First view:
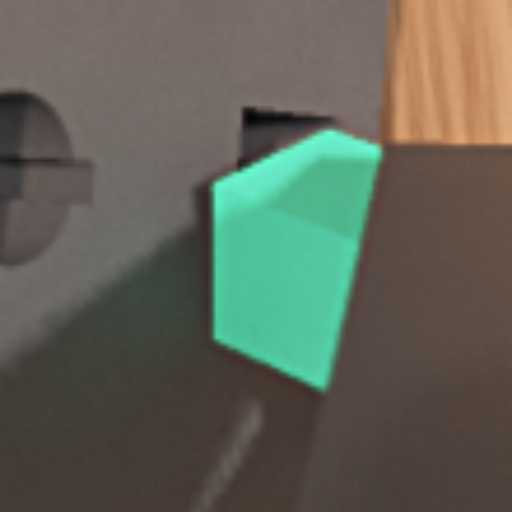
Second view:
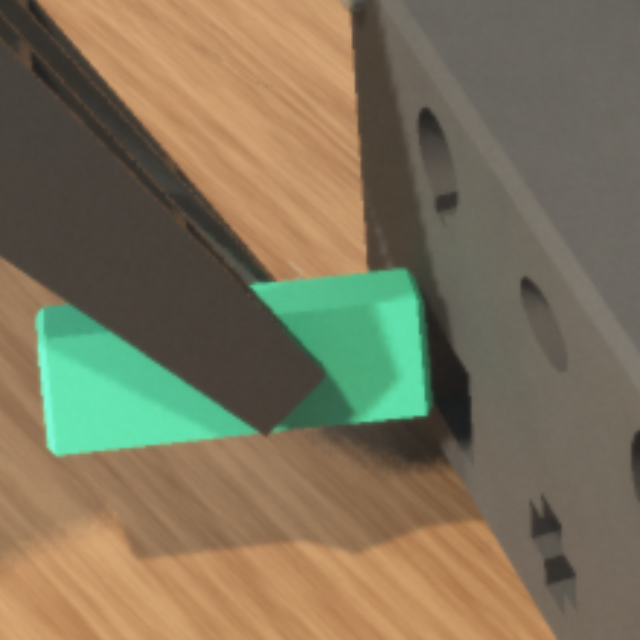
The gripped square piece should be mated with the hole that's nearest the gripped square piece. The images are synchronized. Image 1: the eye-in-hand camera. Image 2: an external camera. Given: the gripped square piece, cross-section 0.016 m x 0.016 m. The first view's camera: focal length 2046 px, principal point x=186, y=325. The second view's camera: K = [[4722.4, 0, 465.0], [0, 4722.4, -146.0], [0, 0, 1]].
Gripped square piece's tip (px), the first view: x=264, y=230
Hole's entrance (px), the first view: x=288, y=197
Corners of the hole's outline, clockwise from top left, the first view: x=242, y=106, x=343, y=118, x=330, y=281, x=229, y=280
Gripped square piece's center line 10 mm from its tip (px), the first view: x=346, y=263
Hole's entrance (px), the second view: x=450, y=387
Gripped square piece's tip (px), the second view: x=423, y=340
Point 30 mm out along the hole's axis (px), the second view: x=240, y=445
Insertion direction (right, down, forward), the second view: [0.93, -0.23, 0.28]
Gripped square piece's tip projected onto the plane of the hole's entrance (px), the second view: x=439, y=335
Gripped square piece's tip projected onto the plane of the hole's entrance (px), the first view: x=244, y=228

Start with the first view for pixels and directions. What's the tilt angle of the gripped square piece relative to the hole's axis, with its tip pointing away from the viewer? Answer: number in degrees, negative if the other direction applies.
+0.2

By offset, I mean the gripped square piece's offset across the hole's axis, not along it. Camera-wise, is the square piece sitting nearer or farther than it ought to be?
nearer

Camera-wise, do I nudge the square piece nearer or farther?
farther

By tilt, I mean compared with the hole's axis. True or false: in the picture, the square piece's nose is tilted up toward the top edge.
True

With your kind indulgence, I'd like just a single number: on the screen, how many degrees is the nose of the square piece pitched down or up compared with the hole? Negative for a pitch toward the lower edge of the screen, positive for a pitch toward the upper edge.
+13.7°

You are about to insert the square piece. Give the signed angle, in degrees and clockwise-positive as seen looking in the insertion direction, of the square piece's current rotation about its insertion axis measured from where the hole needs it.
-22.4°

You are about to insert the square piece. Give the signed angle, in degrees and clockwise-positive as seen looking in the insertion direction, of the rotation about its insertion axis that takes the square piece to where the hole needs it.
+22.4°
